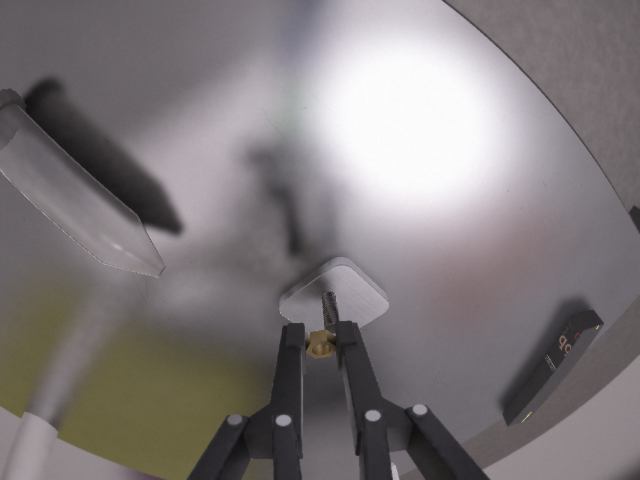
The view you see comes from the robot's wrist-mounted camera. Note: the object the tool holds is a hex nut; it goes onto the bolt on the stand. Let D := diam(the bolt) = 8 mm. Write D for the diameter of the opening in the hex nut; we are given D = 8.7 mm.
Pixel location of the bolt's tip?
(332, 329)
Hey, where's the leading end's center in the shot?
(320, 338)
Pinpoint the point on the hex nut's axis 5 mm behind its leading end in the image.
(320, 346)
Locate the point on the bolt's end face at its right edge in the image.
(340, 328)
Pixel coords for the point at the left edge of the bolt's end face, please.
(324, 329)
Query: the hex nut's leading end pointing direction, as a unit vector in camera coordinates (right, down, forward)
[-0.06, -0.56, 0.83]
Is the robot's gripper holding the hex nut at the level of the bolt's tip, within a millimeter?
No
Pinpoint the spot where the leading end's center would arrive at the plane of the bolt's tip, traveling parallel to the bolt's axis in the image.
(319, 330)
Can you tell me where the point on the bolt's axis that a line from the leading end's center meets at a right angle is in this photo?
(333, 337)
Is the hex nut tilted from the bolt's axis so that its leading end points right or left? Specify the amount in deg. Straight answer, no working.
0 degrees
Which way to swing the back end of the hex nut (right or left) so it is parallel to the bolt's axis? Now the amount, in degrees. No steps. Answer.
0 degrees
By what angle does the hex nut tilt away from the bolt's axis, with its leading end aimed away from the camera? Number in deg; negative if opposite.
-2
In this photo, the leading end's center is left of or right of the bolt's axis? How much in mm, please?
Left, 6 mm
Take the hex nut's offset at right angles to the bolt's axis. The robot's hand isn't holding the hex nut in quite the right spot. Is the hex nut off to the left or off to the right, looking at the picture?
It's off to the left.
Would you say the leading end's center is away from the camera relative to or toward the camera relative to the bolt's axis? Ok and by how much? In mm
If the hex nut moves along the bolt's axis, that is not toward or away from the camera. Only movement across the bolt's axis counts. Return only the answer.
0 mm
